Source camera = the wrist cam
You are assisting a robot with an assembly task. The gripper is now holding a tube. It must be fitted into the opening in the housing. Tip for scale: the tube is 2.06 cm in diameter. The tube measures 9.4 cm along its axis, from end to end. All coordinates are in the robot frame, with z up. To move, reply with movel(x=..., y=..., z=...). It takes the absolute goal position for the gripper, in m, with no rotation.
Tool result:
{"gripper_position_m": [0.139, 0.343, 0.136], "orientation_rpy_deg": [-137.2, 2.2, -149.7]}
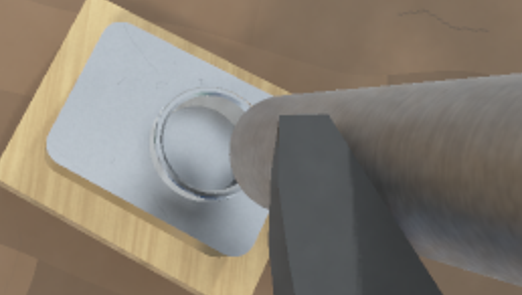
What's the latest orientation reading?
[-137.2, 2.2, -149.7]

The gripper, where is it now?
[0.139, 0.343, 0.136]
